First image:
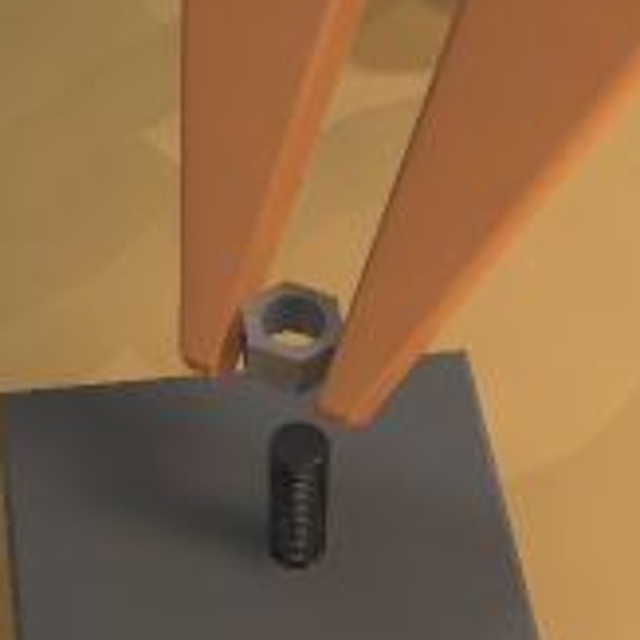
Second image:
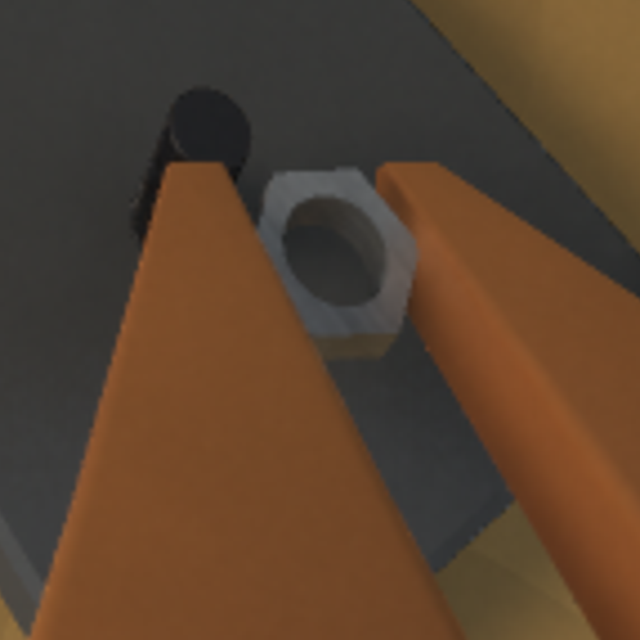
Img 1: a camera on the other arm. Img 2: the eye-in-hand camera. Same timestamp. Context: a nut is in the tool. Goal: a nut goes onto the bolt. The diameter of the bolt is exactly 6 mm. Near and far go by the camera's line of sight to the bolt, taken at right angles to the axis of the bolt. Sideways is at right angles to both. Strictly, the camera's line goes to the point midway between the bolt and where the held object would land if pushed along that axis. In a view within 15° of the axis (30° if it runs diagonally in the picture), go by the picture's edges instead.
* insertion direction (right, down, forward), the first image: [-0.03, 0.55, 0.83]
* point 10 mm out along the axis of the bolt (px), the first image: [301, 373]
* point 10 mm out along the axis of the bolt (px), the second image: [239, 63]
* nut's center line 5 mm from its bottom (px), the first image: [293, 321]
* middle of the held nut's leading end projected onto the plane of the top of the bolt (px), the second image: [317, 280]
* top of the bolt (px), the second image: [210, 128]
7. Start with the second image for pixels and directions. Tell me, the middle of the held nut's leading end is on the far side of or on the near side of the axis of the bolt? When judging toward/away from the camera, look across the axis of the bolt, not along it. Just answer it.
near side
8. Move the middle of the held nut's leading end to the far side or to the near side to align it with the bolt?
far side
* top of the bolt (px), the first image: [299, 443]
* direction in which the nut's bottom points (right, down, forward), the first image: [-0.08, 0.56, 0.82]
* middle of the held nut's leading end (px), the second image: [319, 278]
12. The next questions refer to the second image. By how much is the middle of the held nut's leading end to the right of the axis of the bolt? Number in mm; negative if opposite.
10.1
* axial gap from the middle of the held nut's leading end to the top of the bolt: 0.4 mm
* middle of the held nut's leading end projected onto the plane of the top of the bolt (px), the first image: [290, 358]
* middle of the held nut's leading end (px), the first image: [290, 356]
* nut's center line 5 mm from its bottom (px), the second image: [334, 250]
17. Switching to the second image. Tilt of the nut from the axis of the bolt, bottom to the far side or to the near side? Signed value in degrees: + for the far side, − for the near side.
2
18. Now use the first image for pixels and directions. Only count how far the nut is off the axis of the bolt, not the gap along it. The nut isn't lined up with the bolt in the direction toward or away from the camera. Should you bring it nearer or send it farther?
Nearer
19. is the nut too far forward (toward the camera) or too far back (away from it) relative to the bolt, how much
too far back, 11.0 mm
